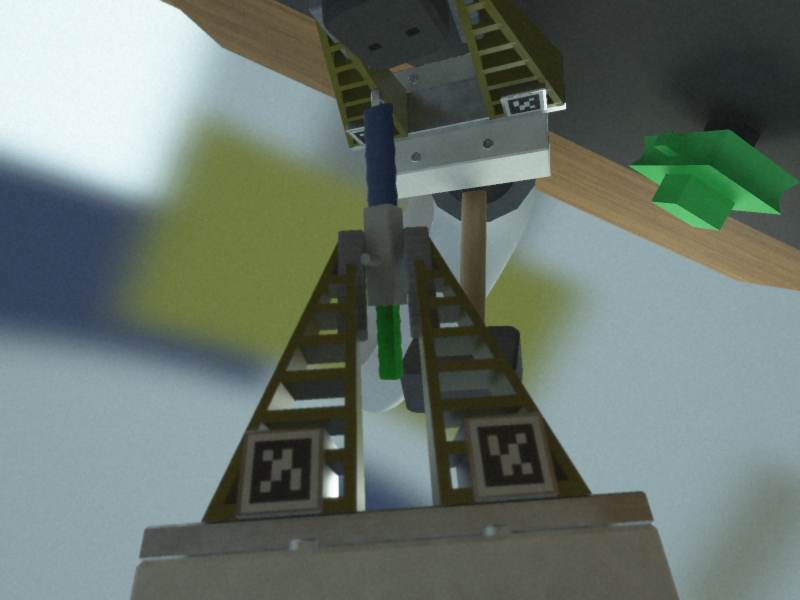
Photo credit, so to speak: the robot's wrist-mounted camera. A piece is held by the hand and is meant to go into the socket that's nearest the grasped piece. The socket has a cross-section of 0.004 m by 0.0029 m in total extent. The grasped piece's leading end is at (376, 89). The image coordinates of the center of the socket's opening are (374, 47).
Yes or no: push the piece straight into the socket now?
Yes. It's lined up and straight, so slide it straight in.
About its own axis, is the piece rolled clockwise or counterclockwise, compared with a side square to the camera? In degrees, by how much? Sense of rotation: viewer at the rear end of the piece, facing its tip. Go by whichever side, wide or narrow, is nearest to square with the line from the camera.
Can't tell exactly from this view: somewhere between 0° and 34° counterclockwise. I'd look again from closer, or from another side.
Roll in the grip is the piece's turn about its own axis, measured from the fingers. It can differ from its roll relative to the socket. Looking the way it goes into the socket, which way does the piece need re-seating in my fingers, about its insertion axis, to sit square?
Clockwise
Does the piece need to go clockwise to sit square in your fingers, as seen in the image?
Yes
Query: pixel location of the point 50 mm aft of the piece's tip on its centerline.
(384, 249)
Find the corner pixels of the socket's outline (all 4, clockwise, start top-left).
(366, 46), (377, 42), (382, 47), (371, 51)
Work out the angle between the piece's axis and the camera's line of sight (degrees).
62°
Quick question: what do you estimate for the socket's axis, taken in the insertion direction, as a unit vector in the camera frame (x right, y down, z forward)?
[-0.06, -1.00, 0.03]
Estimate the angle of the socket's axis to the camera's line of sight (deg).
58°
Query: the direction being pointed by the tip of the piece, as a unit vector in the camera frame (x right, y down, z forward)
[-0.05, -1.00, 0.03]
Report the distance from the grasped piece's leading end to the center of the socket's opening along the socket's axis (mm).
13 mm
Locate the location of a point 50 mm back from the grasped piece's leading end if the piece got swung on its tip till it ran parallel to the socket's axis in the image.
(385, 249)
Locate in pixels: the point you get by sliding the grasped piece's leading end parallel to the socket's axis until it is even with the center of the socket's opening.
(374, 46)
